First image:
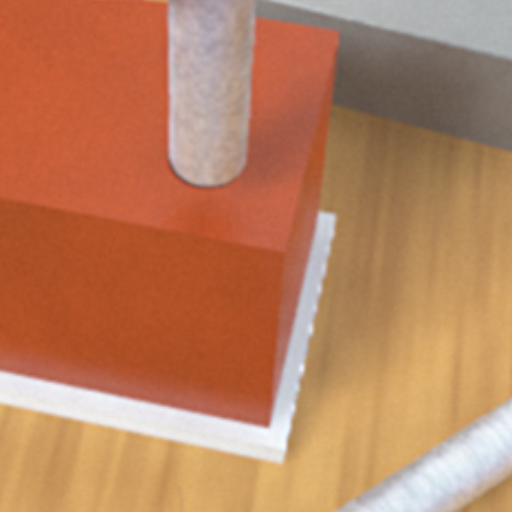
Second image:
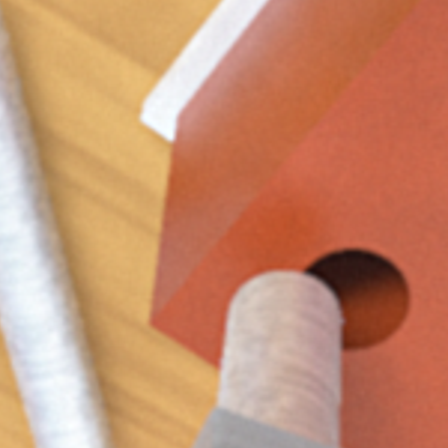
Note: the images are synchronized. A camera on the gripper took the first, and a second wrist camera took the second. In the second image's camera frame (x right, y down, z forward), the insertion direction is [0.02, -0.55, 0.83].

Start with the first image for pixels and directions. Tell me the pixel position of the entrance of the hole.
[207, 157]
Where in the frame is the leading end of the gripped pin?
[208, 155]
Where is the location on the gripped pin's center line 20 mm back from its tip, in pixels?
[211, 32]
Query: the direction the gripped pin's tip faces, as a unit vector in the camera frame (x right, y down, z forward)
[-0.02, 0.60, 0.80]
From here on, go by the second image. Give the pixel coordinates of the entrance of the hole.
[351, 300]
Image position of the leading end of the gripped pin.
[284, 320]
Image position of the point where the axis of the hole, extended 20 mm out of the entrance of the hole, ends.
[360, 440]
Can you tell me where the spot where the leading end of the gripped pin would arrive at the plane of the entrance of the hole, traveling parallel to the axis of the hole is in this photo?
[284, 275]
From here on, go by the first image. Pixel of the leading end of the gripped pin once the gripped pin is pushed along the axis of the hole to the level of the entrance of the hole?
[208, 195]
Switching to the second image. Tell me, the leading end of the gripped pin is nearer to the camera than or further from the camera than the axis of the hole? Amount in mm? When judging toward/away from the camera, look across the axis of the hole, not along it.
Nearer, 2.5 mm
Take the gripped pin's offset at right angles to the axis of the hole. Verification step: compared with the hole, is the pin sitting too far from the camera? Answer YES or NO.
NO
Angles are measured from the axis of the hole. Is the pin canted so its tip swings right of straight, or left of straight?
Right
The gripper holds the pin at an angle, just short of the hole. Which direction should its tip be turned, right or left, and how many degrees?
Left, 2 degrees
